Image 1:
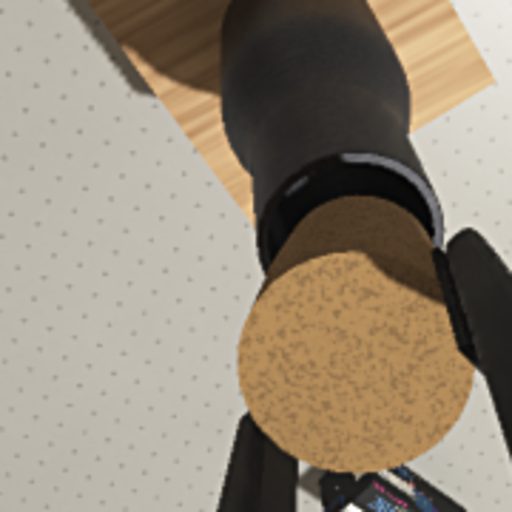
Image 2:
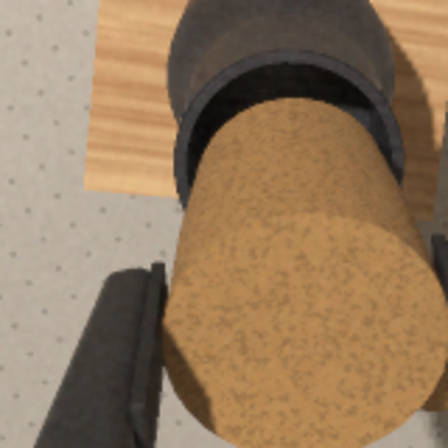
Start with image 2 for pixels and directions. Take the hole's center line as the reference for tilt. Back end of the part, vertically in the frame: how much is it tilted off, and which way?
12°, down
